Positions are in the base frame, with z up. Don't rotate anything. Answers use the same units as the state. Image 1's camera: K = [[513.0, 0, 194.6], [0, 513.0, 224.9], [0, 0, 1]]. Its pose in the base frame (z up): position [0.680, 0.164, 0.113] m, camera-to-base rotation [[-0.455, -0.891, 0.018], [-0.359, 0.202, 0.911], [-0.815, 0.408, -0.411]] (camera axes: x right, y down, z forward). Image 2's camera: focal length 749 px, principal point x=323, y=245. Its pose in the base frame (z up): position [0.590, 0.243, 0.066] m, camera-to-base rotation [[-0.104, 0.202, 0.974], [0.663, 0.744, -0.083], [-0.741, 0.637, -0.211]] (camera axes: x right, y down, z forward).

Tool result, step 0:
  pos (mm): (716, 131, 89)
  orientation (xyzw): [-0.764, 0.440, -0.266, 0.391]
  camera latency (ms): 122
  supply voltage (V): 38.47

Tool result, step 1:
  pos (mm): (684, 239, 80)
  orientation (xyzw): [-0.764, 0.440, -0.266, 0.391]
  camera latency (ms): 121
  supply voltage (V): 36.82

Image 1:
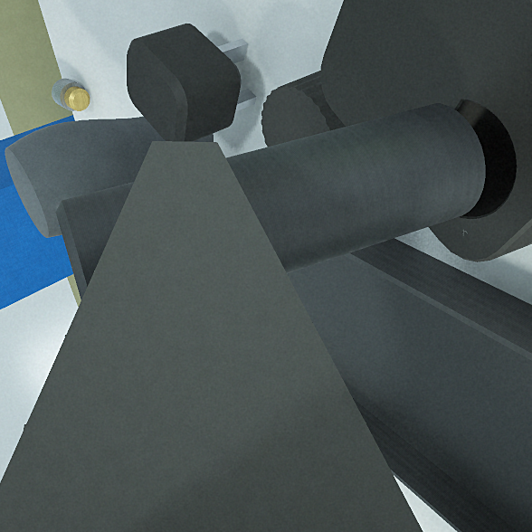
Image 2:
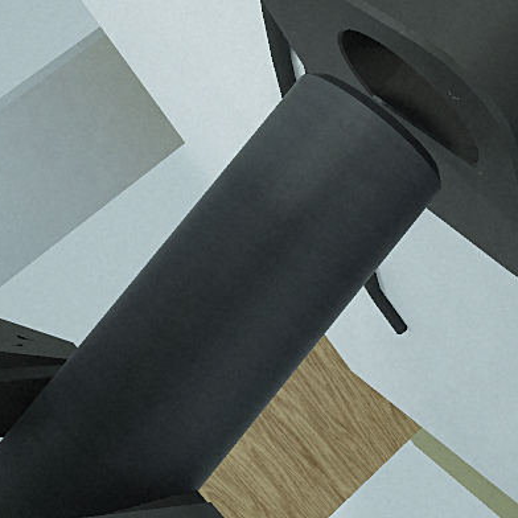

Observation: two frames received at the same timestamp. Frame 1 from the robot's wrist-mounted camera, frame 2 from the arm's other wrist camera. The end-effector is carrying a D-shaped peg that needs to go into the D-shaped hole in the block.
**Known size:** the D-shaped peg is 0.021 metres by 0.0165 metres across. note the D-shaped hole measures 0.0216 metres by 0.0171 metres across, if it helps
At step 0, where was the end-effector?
(716, 131, 89)
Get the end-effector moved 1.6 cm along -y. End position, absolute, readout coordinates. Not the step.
(684, 223, 80)
